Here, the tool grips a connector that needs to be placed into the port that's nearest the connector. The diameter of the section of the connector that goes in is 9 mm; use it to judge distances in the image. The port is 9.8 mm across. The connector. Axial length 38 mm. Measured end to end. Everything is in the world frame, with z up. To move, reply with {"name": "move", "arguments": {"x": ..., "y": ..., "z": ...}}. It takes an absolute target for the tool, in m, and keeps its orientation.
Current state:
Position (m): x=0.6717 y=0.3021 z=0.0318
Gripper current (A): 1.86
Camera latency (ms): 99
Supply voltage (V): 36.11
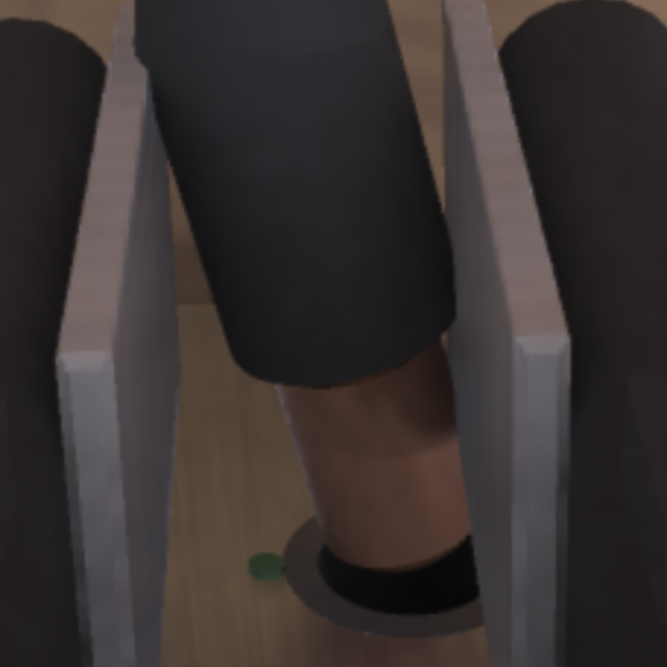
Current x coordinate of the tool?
0.6717
